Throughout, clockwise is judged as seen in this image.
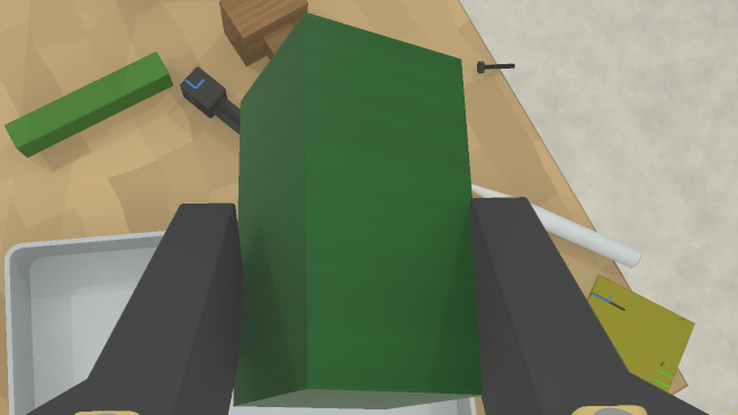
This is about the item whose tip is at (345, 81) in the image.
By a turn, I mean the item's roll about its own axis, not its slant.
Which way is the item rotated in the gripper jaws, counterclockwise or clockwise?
Clockwise

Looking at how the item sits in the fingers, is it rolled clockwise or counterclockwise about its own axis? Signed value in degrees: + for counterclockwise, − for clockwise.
-29
